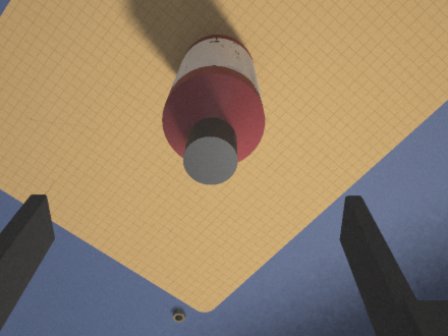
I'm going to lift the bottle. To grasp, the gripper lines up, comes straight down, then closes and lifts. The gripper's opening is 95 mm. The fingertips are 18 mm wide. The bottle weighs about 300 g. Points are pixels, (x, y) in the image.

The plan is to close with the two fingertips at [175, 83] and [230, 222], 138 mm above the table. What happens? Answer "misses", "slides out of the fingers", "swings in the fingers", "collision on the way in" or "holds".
holds
